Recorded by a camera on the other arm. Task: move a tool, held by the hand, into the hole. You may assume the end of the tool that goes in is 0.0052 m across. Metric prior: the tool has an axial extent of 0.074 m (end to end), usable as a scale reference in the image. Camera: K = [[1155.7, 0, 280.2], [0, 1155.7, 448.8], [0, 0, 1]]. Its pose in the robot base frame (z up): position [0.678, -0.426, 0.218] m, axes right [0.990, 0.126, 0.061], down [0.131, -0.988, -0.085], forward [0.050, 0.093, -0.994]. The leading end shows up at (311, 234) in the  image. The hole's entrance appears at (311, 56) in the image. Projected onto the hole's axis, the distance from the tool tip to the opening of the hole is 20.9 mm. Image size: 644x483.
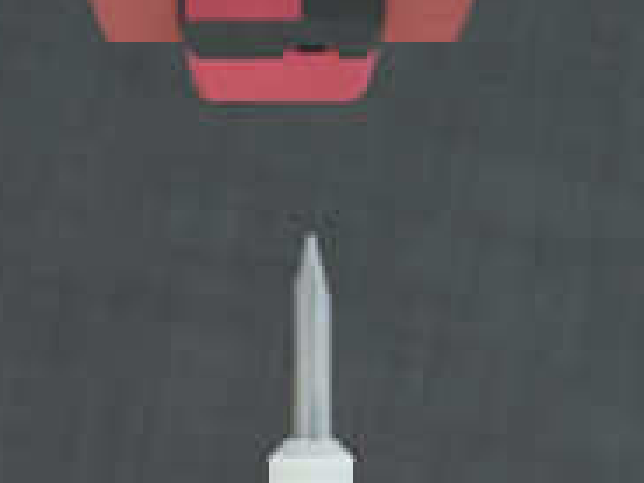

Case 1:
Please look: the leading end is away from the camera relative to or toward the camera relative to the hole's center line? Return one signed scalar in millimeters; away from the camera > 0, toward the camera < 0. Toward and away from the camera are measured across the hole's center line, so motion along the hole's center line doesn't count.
0.0
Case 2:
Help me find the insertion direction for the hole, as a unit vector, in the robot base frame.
[-0.13, 0.98, 0.12]
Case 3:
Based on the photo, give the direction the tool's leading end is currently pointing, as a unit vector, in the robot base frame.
[-0.13, 0.98, 0.12]
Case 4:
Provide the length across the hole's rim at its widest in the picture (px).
51 px
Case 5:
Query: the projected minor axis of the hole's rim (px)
16 px
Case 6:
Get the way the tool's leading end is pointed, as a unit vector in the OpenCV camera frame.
[0.00, -1.00, -0.03]
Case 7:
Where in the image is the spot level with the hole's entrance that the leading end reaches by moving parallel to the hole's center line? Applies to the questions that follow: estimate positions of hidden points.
(311, 56)
